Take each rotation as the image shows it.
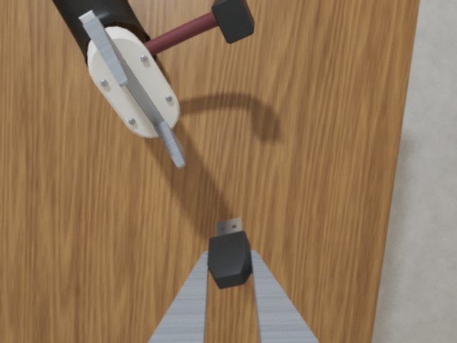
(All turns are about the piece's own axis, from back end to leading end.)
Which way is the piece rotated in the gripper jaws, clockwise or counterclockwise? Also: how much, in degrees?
Counterclockwise, 17°
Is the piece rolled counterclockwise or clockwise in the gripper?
Counterclockwise
